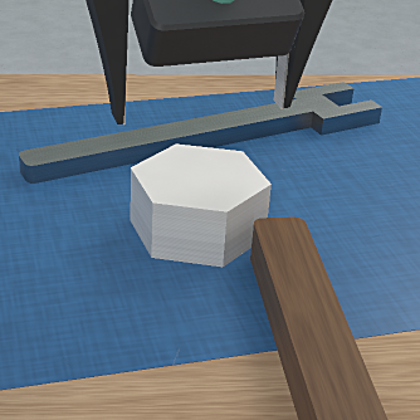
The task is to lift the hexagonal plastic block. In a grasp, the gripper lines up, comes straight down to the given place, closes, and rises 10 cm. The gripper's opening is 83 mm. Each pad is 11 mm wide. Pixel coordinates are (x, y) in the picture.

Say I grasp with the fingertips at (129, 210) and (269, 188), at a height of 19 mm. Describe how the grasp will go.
It's held firmly, and lifts cleanly.
